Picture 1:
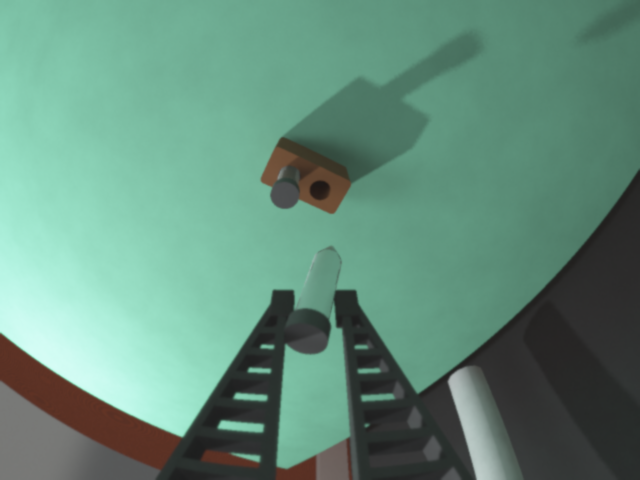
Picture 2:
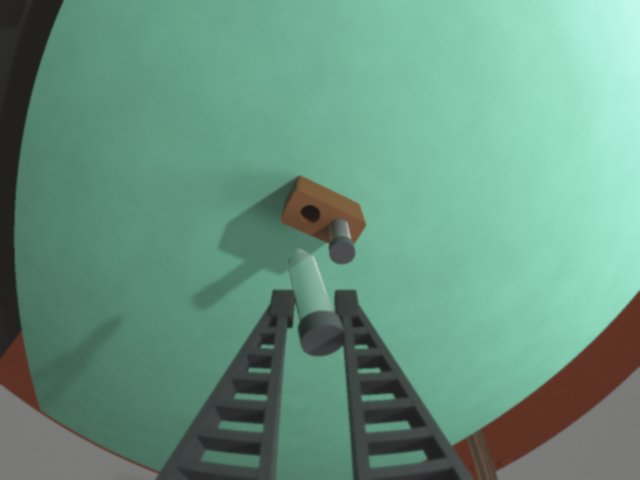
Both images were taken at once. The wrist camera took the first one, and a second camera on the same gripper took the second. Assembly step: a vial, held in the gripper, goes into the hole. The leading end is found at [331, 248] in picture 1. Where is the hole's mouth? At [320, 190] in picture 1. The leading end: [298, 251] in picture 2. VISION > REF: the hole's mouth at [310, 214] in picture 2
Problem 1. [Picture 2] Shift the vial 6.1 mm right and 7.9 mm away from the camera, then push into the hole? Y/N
No. Swing the vial's back end 11 degrees left, pivoting on its leading end. Then make that move, and slide it straight in.

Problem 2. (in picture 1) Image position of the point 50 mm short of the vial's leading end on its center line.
[314, 308]

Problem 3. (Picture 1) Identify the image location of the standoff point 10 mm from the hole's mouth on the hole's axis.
[320, 195]

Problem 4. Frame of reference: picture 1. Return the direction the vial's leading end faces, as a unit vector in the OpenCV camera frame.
[0.18, -0.49, 0.85]

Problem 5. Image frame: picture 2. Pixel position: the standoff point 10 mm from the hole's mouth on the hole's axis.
[309, 220]

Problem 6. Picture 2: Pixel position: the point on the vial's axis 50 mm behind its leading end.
[314, 311]

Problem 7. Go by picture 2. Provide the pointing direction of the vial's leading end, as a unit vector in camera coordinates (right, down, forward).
[-0.20, -0.48, 0.85]

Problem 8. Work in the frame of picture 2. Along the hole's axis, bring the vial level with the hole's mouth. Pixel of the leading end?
[302, 204]

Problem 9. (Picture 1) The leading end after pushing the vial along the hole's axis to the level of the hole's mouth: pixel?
[327, 201]

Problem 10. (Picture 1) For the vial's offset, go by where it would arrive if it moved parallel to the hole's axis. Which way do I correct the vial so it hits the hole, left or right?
left

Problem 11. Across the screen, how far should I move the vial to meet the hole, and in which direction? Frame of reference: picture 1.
4.9 mm to the left
